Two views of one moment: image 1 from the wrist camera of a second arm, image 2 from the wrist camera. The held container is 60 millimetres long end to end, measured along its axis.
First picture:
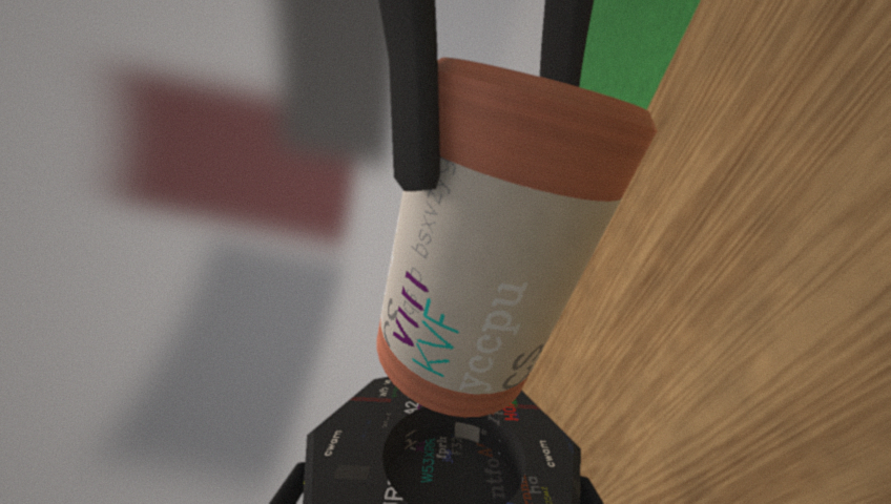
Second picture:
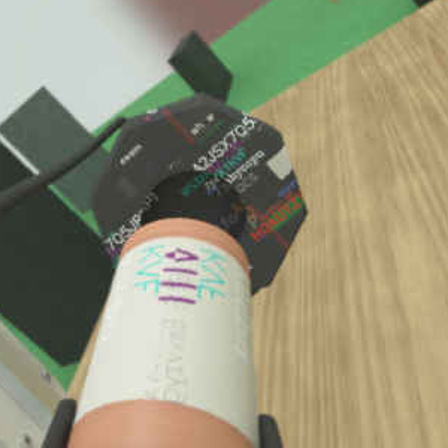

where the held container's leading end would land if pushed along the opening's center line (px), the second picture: (184, 223)
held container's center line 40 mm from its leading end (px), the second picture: (168, 412)
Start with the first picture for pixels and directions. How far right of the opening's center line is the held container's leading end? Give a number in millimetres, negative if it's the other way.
-2
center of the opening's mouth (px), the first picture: (453, 448)
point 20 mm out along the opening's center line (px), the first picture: (456, 381)
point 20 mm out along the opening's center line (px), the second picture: (195, 247)
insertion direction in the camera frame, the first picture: [-0.04, 0.98, 0.17]
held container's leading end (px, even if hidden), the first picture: (450, 352)
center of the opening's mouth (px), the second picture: (193, 222)
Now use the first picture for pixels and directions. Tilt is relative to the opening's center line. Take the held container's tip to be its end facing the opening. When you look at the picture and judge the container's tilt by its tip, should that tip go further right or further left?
The tip should go further right.
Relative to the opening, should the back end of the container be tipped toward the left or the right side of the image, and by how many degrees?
Toward the left side, 12 degrees
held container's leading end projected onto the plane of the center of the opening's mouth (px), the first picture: (446, 456)
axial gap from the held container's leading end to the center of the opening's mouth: 30 mm
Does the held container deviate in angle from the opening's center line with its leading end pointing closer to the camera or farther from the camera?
farther
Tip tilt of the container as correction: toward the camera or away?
As correction, the tip should be tilted 18° toward the camera.
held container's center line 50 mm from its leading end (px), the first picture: (519, 148)
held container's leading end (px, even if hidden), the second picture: (184, 262)
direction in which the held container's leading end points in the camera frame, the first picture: [-0.23, 0.86, 0.46]
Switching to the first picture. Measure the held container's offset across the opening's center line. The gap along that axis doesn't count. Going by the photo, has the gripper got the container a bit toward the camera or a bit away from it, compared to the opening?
A bit toward the camera, 3 mm.
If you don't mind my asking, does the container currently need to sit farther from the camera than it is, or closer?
farther
